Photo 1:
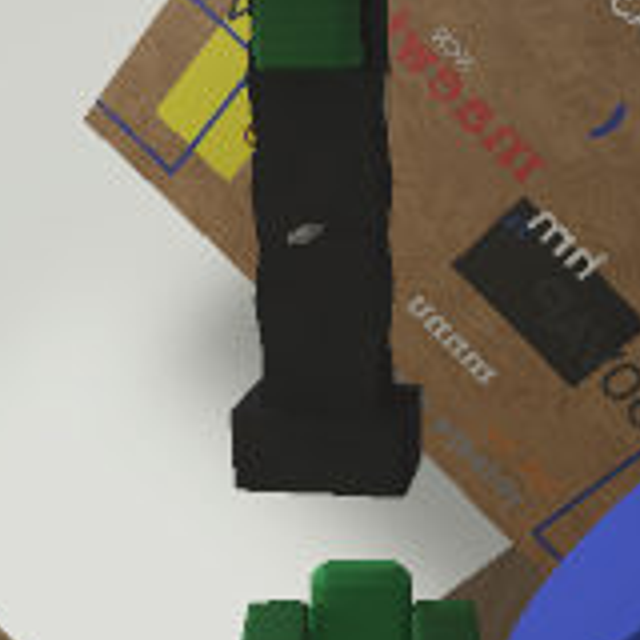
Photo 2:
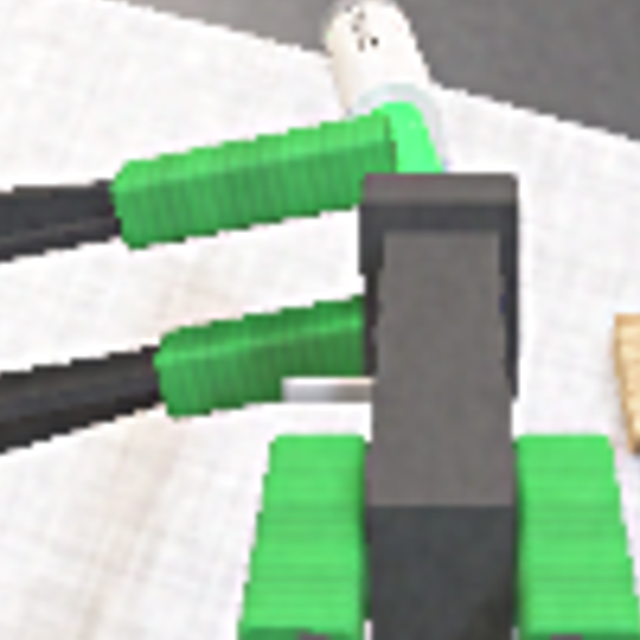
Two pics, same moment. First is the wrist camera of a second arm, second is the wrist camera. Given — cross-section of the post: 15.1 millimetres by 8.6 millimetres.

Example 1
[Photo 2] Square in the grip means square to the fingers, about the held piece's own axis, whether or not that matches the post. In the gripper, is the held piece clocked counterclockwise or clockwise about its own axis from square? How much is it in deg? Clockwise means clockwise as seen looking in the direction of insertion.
0°
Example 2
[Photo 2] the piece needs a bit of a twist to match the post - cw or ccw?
ccw
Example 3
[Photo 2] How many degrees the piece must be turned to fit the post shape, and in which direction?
11° counterclockwise
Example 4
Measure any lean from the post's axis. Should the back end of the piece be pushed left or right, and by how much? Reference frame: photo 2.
Right, 6°
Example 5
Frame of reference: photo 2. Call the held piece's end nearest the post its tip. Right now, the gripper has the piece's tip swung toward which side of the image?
Right
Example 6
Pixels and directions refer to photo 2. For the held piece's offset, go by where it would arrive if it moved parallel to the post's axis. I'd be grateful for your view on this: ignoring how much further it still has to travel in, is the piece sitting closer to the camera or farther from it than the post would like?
closer
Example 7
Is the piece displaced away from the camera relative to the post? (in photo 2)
No
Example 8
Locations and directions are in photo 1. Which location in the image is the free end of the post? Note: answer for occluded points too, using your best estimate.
[360, 565]
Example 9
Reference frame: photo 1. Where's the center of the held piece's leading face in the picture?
[330, 473]
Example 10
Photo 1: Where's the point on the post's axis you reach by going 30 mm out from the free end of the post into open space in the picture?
[358, 362]
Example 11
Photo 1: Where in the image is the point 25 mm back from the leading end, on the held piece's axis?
[326, 303]
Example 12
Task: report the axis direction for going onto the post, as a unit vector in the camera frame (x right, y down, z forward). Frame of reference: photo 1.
[0.02, 0.95, 0.32]
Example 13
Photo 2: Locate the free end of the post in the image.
[436, 264]
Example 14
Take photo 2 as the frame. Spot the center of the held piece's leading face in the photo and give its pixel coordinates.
[440, 270]
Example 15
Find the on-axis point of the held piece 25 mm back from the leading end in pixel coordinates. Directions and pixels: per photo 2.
[440, 349]
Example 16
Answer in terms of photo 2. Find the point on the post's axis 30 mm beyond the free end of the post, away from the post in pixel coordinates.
[463, 350]
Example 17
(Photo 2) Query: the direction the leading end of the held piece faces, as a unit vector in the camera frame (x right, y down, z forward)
[0.05, -0.41, 0.91]
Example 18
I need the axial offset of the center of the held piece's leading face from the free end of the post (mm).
14 mm
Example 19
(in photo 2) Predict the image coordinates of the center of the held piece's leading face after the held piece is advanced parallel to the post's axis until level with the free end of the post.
[429, 234]
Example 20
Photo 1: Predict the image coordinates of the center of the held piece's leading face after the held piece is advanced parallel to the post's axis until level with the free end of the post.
[332, 565]
